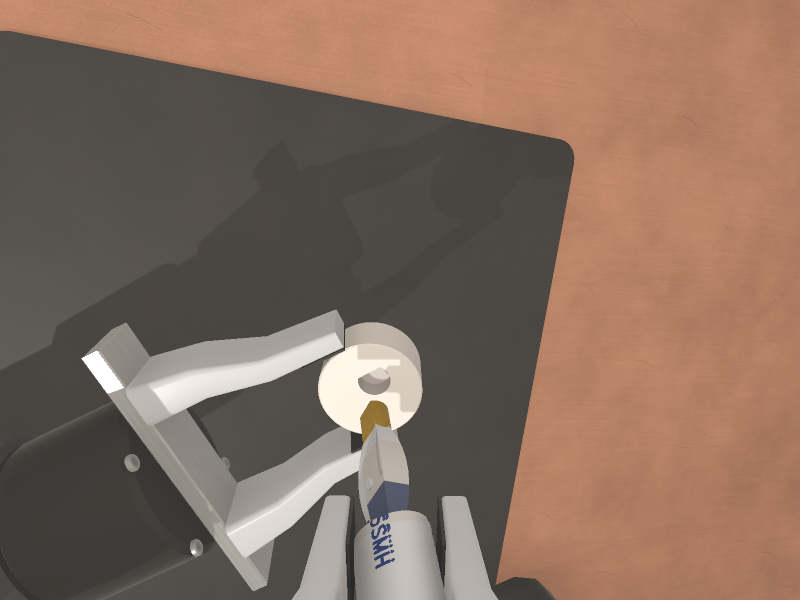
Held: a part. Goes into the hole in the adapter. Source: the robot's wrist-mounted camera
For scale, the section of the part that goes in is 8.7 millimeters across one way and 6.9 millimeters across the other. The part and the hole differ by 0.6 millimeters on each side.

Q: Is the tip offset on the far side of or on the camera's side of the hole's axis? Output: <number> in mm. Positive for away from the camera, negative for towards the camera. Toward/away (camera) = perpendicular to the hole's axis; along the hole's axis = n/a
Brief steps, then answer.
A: Tip at (372, 410), hole at (374, 380)
Gap along the axis ≈ 12.3 mm
Pushed straight in, it lands at (374, 388)
Its miss has a component of 7.8 px away from the camera
Scale that way ≈ 2.87 px/mm
Offset = 7.8 / 2.87 = 2.7 mm
Answer: 2.7
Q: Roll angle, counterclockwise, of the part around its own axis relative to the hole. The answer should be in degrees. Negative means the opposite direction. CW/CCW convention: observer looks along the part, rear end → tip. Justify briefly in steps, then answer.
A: Across its tip, its midline runs from (362, 408) to (383, 412)
Matched to the hole, that would run from (366, 404) to (378, 416)
So it's rolled about 35° counterclockwise
Answer: 35
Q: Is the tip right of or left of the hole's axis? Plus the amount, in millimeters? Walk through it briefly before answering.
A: Tip at (372, 410), hole at (374, 380)
Gap along the axis ≈ 12.3 mm
Pushed straight in, it lands at (374, 388)
Its miss has a component of 1.0 px right
Scale that way ≈ 3.29 px/mm
Offset = 1.0 / 3.29 = 0.3 mm
Answer: 0.3 mm right
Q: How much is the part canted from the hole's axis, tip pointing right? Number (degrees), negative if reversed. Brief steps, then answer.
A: Tip at (372, 410)
50 mm back along its center line: (398, 584)
If it were straight, that would be at (362, 545)
The difference has a component of 40.0 px right
At about 4.76 px/mm, that's 40.0 / 4.76 = 8.4 mm
Its rear end leans asin(8.4 / 50) = 10° that way, so its tip points left
Answer: -10
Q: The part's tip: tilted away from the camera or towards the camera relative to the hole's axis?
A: towards
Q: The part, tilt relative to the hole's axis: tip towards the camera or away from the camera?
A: towards
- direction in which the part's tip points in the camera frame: [-0.14, -0.59, 0.79]
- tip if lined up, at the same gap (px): (372, 402)
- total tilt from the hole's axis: 18°
